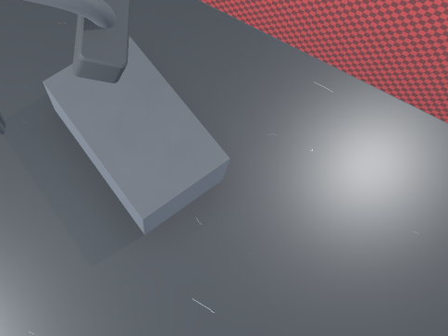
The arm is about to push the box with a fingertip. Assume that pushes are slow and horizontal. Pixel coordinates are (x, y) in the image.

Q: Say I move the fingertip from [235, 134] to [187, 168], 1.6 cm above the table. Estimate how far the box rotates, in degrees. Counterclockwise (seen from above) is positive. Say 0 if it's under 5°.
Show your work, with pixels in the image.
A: In the image, it goes mostly left.
The center of mass is at [135, 132]. Projected to the push's height, it's at [136, 138].
The push's line passes below the center of mass.
Pushing left, below the center of mass, turns it clockwise.
Answer: -17
